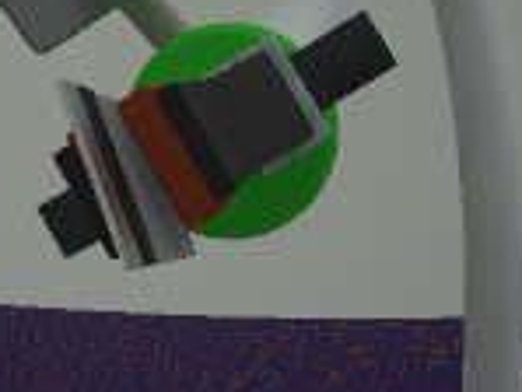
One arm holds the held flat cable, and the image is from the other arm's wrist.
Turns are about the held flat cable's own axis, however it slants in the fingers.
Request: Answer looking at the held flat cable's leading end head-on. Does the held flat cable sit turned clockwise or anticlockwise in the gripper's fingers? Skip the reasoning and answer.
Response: Clockwise
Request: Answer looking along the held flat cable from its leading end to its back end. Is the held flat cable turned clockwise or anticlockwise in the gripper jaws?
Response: Clockwise
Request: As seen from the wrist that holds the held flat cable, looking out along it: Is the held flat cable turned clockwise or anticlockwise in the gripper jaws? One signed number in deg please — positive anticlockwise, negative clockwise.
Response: 7
